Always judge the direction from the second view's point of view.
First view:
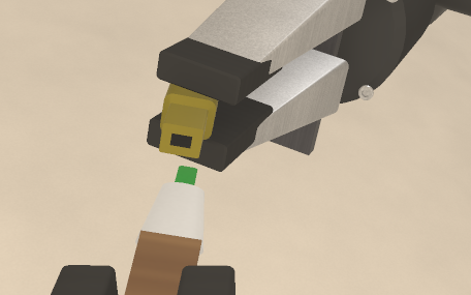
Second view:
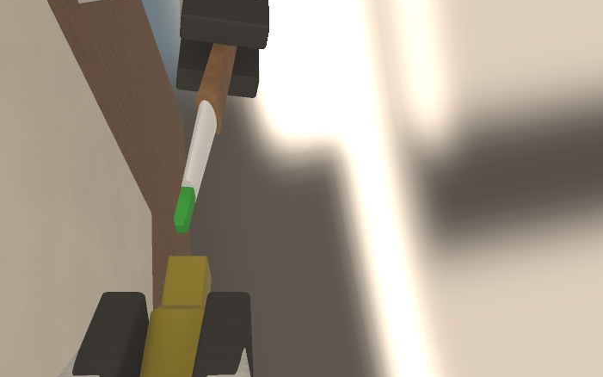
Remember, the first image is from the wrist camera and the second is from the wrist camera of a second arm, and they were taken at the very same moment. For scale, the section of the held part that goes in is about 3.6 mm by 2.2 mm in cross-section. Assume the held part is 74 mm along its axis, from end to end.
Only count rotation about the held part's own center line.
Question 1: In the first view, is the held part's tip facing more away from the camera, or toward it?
away
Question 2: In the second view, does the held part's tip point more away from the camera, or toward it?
toward
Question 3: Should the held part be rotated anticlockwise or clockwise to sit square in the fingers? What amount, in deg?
11° clockwise
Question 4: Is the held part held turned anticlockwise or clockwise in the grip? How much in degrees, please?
11° anticlockwise
